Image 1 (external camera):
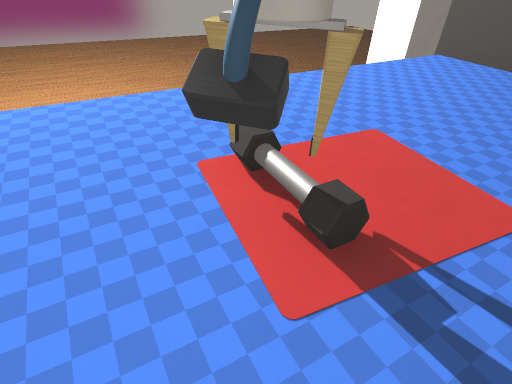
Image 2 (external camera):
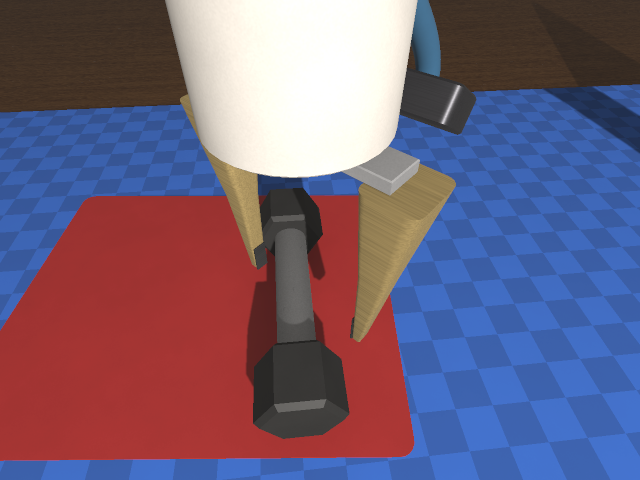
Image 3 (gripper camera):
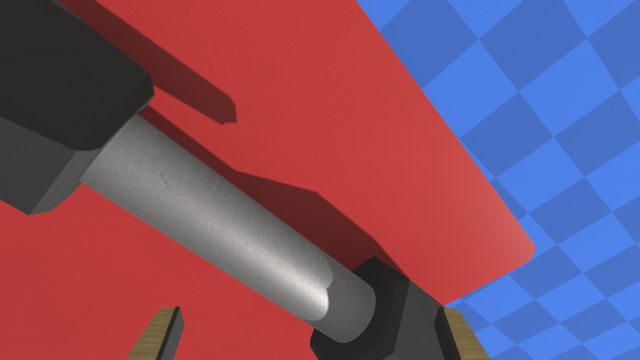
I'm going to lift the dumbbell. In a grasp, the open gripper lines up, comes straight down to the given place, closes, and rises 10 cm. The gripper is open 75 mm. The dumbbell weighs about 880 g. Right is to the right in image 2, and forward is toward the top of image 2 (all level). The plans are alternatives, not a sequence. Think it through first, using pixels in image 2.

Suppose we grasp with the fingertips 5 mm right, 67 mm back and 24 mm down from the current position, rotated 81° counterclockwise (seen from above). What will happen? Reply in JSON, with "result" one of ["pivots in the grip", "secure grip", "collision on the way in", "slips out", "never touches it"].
Open fingertips: [253, 476] and [363, 381]
Their height above the table: 21 mm
Way in: clear.
The fingers overlap it by 24 mm from their tips.
They meet a corner or a slope.
That's too steep for friction to hold.
Answer: {"result": "slips out"}

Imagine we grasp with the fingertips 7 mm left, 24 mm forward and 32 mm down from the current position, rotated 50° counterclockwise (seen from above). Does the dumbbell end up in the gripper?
Open fingertips: [243, 303] and [348, 290]
Their height above the table: 12 mm
Way in: clear.
The fingers overlap it by 22 mm from their tips.
Width at the pads: 24 mm
Once gripped, the pads press on it head-on.
Weight: about 880 g
Center of mass: [293, 291], 2 mm horizontally from the middle of where it's gripped
The pads can hold that.
Answer: Yes
